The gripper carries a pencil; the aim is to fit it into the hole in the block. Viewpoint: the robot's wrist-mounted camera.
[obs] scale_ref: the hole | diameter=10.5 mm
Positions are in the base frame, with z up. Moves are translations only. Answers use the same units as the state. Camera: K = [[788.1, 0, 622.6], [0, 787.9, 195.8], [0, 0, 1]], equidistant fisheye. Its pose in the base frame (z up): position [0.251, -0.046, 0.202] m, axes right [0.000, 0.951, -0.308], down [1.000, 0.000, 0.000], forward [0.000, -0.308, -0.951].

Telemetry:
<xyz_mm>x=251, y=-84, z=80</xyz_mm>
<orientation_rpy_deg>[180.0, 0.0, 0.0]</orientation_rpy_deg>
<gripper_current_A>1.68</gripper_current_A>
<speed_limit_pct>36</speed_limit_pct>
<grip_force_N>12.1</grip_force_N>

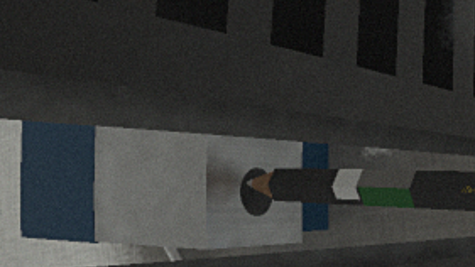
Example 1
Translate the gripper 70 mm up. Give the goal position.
x=251, y=-84, z=150

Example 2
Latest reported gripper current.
1.68 A
